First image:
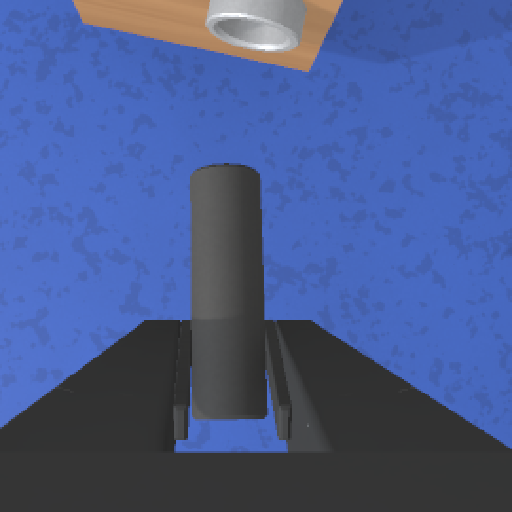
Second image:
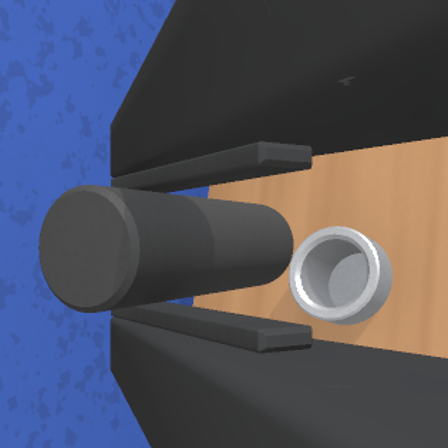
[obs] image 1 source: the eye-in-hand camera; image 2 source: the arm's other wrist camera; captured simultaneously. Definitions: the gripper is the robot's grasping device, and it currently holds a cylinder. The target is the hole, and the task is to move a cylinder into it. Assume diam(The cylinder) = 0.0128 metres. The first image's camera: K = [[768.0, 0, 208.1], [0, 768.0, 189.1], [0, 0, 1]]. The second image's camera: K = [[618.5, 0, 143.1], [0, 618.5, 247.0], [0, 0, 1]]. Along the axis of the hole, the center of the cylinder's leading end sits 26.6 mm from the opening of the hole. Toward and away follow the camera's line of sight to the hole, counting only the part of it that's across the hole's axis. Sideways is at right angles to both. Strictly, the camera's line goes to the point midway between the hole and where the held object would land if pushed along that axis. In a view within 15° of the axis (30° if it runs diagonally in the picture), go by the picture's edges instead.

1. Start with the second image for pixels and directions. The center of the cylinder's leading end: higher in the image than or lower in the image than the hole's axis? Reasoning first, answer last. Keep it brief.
Leading end at (255, 244), hole at (330, 272)
Gap along the axis ≈ 26.6 mm
Pushed straight in, it lands at (329, 276)
Its miss has a component of 4.0 px down in the image
Scale that way ≈ 5.32 px/mm
Offset = 4.0 / 5.32 = 0.8 mm
Final answer: lower

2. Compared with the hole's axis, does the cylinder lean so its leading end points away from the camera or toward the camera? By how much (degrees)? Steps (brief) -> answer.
Leading end at (255, 244)
30 mm back along its center line: (153, 247)
If it were straight, that would be at (127, 190)
The difference has a component of 39.5 px toward the camera
At about 5.95 px/mm, that's 39.5 / 5.95 = 6.6 mm
Its rear end leans asin(6.6 / 30) = 13° that way, so its leading end points away from the camera
Final answer: 13 degrees away

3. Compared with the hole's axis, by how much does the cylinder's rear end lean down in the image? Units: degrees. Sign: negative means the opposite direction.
+9
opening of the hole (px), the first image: (251, 35)
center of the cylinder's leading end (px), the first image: (224, 173)
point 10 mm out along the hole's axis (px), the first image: (240, 85)
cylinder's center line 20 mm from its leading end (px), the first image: (227, 281)
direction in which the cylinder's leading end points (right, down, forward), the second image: [0.55, -0.01, 0.84]
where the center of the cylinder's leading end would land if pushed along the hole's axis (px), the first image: (255, 36)
